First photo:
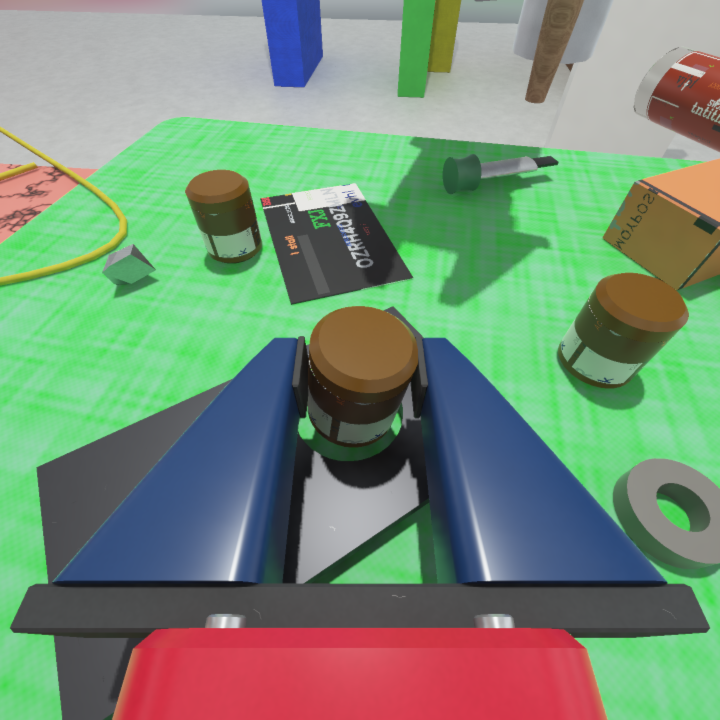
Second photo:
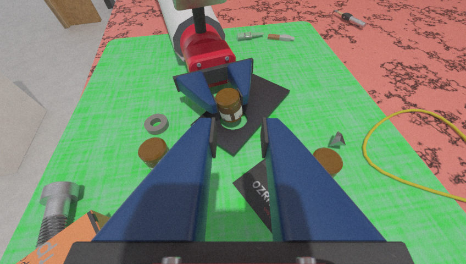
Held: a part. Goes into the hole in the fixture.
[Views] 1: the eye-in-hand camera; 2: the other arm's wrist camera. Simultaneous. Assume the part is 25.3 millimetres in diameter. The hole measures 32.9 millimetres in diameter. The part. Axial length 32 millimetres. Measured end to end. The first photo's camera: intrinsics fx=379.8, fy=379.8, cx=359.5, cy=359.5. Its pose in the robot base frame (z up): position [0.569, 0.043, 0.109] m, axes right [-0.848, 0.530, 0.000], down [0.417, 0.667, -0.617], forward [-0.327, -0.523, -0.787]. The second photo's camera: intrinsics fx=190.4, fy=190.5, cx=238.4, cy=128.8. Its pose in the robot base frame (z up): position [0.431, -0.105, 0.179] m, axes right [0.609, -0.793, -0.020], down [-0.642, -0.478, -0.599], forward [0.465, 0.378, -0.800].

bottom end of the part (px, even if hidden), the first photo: [350, 409]
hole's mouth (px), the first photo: [349, 409]
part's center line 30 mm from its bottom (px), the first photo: [364, 346]
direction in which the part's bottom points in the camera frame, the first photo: [-0.13, 0.59, 0.80]
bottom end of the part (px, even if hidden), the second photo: [232, 114]
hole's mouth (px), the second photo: [233, 118]
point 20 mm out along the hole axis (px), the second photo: [232, 106]
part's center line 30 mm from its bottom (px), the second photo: [227, 96]
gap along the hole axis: 4 mm
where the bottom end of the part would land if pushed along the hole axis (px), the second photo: [232, 117]
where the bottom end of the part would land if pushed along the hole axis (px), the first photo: [350, 416]
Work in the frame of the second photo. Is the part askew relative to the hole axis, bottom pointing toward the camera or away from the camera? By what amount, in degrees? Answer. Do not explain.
away, 0.6 deg
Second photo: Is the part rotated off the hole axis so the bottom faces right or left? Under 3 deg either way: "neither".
right
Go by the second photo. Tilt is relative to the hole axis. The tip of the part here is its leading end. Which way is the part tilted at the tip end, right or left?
Right
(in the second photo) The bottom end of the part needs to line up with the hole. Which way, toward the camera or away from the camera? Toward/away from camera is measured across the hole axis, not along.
toward
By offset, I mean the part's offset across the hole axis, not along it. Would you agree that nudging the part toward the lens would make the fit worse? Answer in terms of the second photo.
No
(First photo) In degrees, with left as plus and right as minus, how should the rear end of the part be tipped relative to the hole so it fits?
+7.3°
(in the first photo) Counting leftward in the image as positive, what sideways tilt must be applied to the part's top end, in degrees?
7.3°
